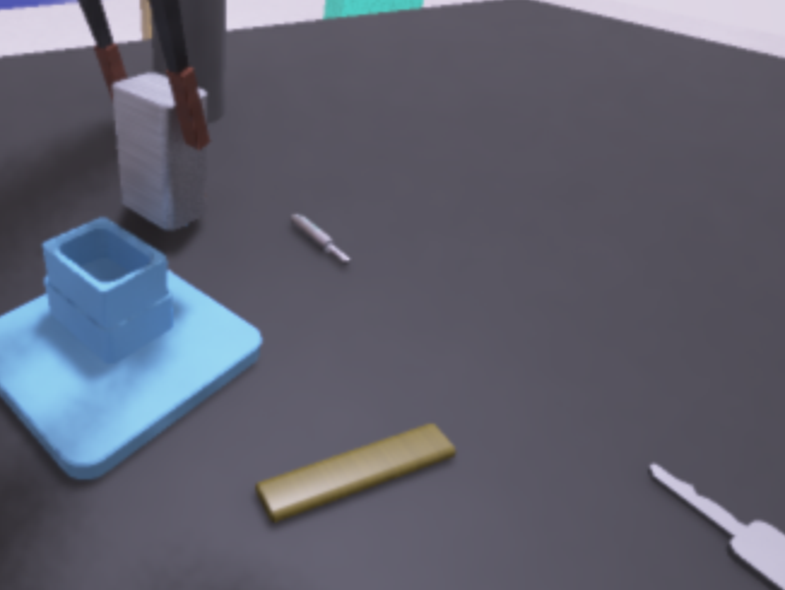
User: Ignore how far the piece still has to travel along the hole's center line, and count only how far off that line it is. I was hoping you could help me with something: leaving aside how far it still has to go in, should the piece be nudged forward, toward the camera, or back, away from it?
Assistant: forward
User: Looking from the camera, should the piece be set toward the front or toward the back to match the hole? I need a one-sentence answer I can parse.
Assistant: It should be set toward the front.
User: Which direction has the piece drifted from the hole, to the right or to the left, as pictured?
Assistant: It has drifted to the right.
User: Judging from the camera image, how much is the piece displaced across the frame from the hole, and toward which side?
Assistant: 30 mm toward the right
